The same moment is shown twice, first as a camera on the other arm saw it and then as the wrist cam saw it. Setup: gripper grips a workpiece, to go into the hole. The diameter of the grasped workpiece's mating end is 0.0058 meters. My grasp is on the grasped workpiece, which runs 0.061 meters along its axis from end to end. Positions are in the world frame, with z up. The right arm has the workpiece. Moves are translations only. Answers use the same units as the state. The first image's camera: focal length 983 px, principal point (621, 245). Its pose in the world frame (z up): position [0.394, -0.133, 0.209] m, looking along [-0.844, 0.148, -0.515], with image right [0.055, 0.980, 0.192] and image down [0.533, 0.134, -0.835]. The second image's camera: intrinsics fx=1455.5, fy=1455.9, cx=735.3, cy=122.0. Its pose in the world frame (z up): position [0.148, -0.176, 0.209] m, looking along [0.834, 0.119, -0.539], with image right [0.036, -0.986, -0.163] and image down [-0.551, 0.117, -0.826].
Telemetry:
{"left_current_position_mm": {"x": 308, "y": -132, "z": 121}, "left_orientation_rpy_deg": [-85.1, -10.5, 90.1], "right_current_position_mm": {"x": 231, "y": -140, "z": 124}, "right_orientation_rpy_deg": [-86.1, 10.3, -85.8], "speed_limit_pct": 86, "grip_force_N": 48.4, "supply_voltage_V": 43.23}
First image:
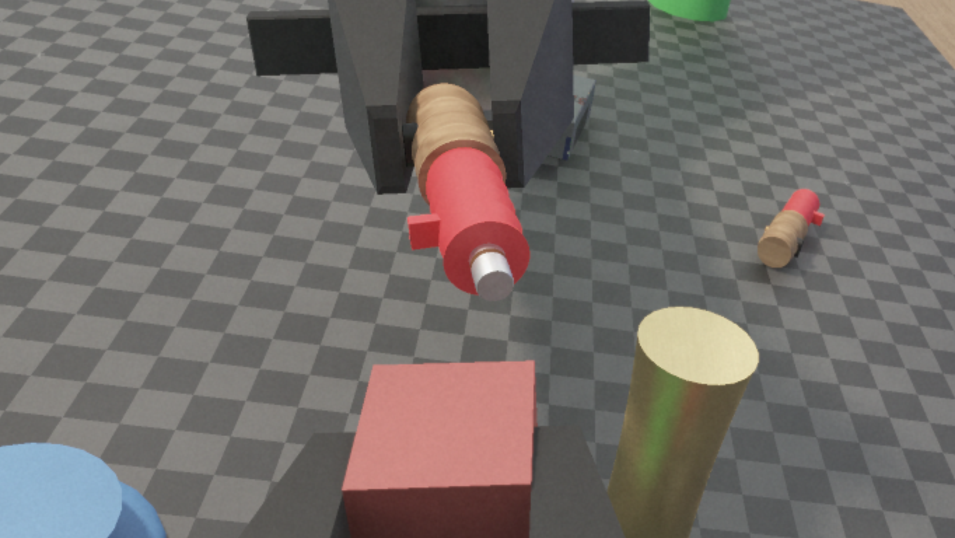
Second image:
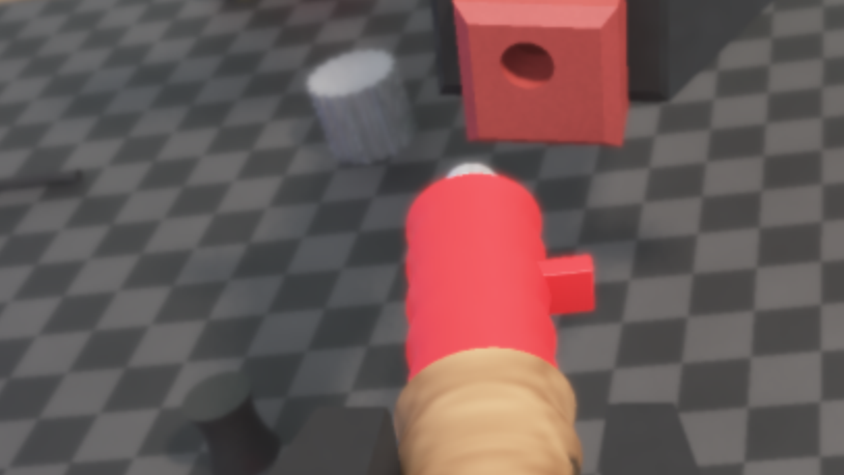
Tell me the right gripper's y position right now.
-140 mm
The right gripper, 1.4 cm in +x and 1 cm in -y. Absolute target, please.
{"x": 245, "y": -150, "z": 124}
